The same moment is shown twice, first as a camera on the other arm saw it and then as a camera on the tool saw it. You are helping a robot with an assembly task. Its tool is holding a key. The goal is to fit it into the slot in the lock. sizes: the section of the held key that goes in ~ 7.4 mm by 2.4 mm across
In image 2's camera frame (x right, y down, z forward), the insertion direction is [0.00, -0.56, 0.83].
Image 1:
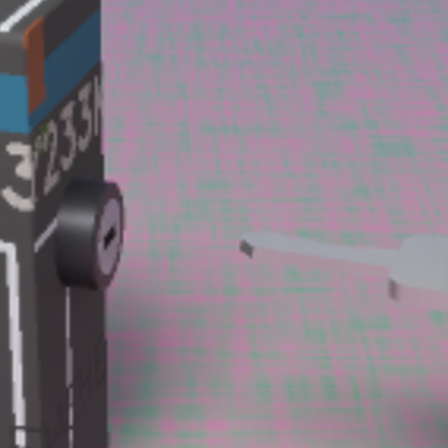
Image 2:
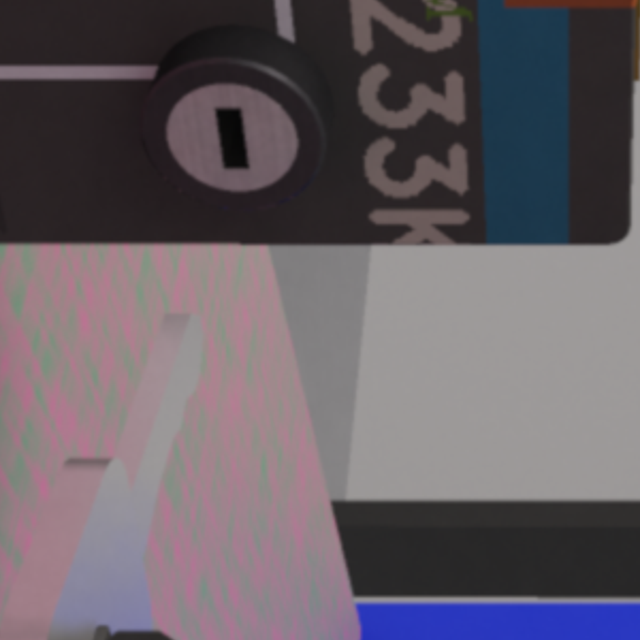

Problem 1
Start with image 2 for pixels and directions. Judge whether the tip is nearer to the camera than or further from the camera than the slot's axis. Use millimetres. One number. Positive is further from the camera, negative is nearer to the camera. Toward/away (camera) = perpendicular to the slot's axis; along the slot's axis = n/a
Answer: +5.8
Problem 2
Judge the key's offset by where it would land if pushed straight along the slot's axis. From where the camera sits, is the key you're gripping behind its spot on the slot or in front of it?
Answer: Behind
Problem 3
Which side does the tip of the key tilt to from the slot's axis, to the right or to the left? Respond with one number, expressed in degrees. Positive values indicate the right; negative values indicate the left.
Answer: +1
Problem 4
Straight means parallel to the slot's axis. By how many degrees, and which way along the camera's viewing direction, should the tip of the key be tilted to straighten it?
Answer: 3° toward the camera
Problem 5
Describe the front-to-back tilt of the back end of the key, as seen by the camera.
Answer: Leaning toward the camera
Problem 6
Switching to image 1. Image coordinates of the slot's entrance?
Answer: (109, 236)
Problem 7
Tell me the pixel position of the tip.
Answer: (242, 242)
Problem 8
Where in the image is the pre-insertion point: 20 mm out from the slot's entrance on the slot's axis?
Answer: (221, 250)
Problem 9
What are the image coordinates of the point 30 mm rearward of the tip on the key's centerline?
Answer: (409, 266)
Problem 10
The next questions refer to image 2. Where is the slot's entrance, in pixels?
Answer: (232, 138)
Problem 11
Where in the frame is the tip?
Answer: (189, 325)
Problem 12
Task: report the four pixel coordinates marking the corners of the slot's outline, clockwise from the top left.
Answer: (214, 107), (241, 107), (249, 169), (223, 169)
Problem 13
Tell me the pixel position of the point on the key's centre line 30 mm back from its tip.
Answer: (110, 561)
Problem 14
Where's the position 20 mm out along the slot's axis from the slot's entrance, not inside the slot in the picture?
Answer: (194, 259)
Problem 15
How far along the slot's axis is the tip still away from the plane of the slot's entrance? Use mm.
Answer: 22.4 mm
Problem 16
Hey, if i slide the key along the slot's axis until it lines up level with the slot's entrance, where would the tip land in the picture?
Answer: (231, 184)
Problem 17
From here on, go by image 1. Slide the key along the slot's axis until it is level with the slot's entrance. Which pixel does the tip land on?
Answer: (119, 227)
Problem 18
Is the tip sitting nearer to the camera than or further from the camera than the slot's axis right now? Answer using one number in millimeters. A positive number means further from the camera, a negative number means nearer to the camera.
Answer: +5.7
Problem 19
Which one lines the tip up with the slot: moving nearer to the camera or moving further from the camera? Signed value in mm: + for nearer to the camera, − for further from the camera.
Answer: +5.7
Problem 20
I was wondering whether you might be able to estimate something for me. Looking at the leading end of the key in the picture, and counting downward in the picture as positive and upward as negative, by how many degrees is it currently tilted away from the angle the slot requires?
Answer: -2°
